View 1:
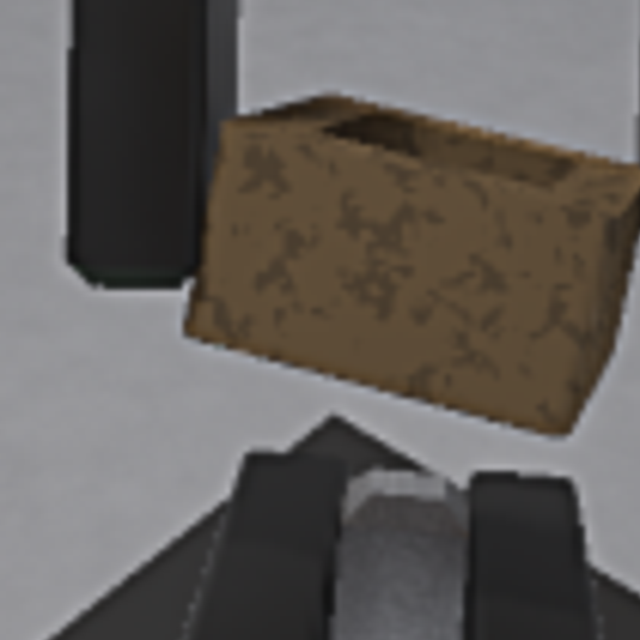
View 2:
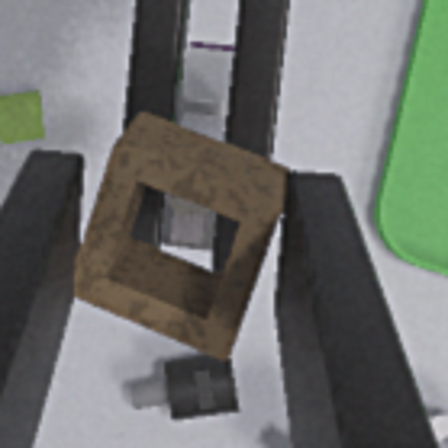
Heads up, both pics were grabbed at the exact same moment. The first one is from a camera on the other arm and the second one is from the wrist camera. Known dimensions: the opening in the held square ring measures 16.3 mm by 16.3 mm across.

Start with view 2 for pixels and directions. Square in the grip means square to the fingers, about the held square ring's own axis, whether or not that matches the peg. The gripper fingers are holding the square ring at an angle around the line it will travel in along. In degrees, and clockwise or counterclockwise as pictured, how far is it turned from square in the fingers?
14 degrees, clockwise
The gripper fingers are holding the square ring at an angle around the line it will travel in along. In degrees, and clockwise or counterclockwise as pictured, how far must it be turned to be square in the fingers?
14 degrees, counterclockwise
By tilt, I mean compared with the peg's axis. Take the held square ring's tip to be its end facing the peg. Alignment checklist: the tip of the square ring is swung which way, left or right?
right
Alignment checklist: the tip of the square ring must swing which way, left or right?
left
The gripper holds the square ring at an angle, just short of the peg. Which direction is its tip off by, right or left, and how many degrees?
Right, 7 degrees
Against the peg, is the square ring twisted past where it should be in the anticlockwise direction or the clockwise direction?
clockwise
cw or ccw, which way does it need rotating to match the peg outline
ccw
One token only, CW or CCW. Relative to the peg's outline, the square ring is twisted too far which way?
CW
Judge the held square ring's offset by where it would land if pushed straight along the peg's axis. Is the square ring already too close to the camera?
Yes
